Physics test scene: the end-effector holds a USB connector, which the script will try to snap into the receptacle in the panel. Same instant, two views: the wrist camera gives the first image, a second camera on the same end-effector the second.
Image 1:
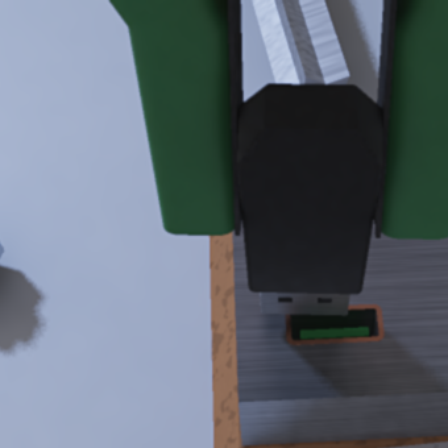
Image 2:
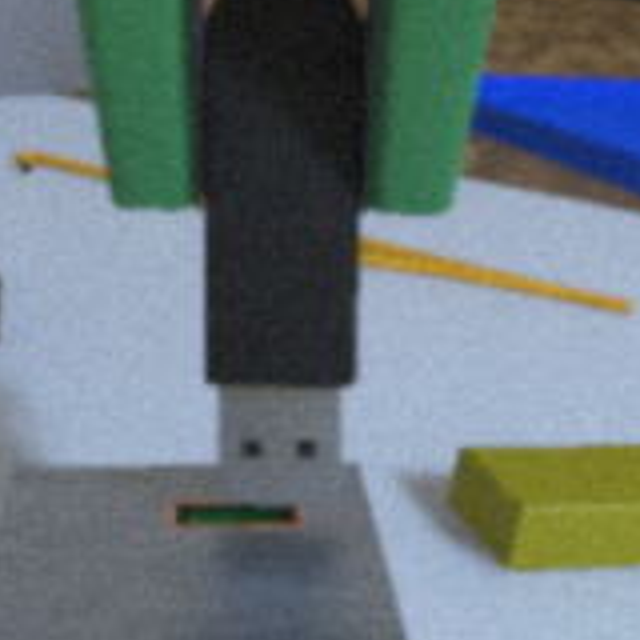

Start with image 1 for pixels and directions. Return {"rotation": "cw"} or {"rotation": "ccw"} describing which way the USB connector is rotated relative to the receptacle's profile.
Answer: {"rotation": "cw"}
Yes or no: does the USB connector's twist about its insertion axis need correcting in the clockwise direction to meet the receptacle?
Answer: No
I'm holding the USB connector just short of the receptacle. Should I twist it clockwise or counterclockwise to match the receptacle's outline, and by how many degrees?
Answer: Counterclockwise, 4.3 degrees.
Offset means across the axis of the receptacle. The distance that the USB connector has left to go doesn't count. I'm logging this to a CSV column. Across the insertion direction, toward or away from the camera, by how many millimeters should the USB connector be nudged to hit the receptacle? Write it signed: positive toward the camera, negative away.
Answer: 2
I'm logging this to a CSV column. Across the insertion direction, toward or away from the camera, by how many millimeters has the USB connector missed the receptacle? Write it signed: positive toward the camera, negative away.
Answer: -2
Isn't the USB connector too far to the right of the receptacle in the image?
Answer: No
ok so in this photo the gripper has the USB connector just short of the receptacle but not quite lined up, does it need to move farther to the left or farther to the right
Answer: farther to the right
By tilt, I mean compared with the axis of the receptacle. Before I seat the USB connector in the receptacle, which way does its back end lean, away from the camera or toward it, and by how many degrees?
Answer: Toward the camera, by 12.2 degrees.
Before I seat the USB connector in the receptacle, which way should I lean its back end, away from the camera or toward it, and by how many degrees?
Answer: Away from the camera, by 12.2 degrees.
